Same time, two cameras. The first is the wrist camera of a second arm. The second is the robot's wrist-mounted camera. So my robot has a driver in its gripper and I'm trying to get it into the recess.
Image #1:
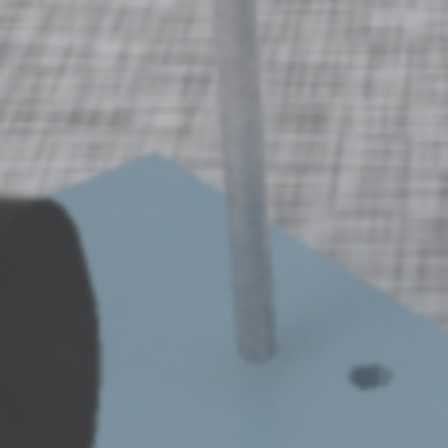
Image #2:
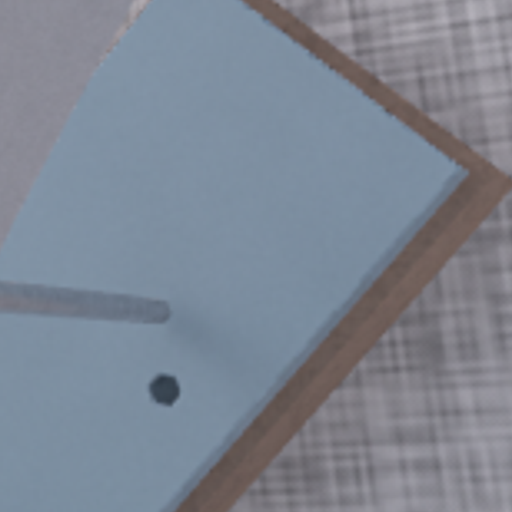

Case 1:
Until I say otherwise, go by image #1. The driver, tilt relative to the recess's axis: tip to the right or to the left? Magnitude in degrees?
0°
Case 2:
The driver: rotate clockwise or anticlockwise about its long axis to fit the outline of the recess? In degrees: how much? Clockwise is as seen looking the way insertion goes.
Hard to tell from this view: somewhere between 6° clockwise and 24° anticlockwise. I'd look again from closer, or from another side.
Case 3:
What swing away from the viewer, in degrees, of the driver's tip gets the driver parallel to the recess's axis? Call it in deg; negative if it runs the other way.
0
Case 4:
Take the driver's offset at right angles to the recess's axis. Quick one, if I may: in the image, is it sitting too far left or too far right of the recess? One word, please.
left
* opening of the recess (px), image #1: (371, 374)
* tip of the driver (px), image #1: (257, 355)
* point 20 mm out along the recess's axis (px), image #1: (365, 207)
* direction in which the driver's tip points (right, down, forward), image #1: [-0.07, 0.86, 0.50]
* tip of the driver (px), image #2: (159, 311)
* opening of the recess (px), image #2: (164, 390)
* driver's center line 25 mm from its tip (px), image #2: (98, 305)
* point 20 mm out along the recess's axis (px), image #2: (116, 391)
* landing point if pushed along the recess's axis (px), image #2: (163, 311)
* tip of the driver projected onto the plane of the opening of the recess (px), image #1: (258, 368)
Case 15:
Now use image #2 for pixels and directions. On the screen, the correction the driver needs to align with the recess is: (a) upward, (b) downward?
(b) downward
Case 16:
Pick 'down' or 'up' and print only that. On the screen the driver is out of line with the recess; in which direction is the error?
up
